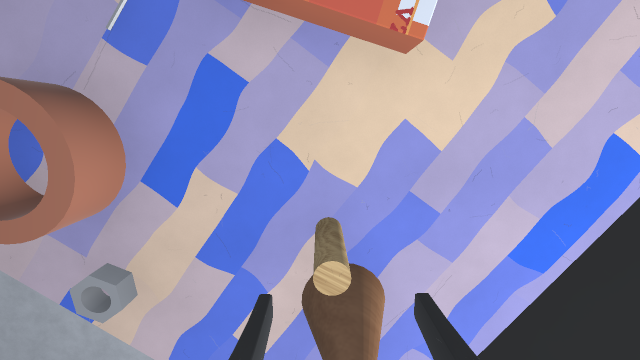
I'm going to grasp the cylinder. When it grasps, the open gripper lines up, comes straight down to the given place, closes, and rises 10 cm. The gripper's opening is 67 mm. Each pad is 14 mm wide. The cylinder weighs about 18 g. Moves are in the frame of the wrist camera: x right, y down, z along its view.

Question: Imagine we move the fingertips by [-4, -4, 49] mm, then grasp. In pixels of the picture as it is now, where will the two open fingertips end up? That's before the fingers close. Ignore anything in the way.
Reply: [279, 264] and [383, 263]

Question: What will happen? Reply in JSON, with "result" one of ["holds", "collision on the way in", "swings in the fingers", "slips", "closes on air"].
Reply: {"result": "holds"}
